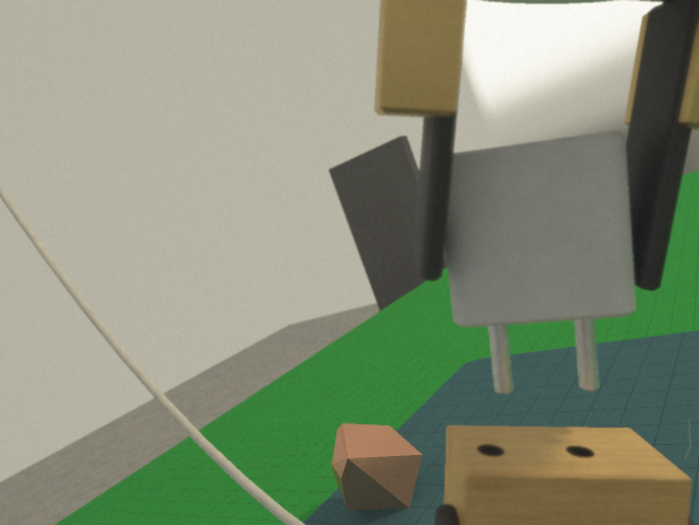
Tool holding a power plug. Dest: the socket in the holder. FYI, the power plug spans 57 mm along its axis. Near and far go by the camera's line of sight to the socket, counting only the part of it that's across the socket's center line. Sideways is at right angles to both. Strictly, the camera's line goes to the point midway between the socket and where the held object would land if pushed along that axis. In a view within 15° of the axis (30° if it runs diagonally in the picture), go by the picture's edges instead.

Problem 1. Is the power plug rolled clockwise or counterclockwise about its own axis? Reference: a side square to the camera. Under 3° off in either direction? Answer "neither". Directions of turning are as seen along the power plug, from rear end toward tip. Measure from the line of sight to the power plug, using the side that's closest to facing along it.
Counterclockwise

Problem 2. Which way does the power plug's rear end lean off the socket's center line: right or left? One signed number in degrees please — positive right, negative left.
-7.2

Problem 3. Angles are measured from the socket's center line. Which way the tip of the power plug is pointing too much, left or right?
It points too much to the right.

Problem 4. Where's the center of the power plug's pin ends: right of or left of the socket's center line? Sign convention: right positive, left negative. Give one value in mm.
2

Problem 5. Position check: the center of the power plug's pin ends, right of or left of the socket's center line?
Right

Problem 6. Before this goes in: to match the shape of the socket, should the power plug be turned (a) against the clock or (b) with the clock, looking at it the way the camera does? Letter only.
a

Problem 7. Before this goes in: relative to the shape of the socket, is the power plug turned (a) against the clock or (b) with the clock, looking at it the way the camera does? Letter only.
b

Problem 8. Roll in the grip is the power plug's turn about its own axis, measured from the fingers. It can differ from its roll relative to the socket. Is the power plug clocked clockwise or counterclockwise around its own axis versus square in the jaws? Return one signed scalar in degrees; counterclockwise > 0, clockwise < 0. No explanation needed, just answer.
-12.4

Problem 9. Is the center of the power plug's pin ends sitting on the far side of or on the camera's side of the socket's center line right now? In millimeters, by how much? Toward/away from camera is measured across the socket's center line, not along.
14 mm to the far side

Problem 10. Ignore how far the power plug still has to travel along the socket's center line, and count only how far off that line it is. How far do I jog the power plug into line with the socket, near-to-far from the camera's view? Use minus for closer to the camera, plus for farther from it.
-14 mm
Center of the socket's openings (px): (535, 450)
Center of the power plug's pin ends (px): (545, 390)
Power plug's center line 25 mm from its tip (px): (536, 285)
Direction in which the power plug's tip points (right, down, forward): [0.12, 0.99, 0.11]
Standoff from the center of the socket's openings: 9 mm
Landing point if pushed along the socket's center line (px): (543, 426)
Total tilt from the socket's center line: 7.7°
